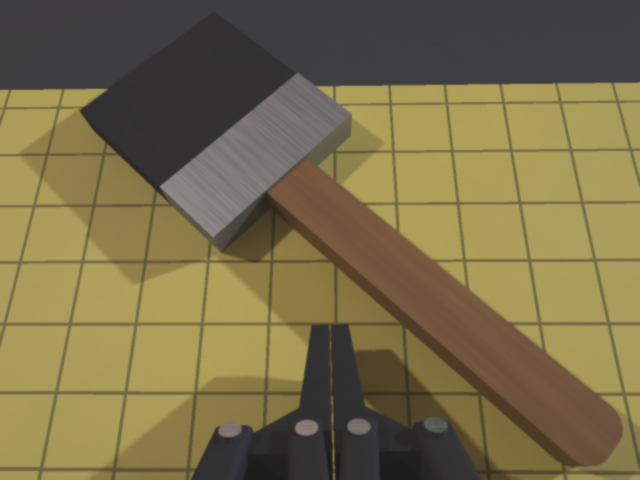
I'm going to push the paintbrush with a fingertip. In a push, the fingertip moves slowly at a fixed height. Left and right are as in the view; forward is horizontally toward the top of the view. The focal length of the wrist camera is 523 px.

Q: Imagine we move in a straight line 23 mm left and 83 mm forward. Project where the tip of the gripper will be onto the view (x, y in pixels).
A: [262, 115]

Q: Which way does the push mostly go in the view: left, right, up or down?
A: up

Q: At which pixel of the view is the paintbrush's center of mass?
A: [285, 180]

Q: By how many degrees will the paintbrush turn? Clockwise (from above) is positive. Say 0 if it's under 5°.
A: 0

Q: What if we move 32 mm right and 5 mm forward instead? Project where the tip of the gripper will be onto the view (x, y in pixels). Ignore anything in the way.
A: [441, 332]

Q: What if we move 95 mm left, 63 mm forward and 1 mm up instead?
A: [48, 166]

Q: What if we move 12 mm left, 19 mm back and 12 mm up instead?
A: [283, 415]
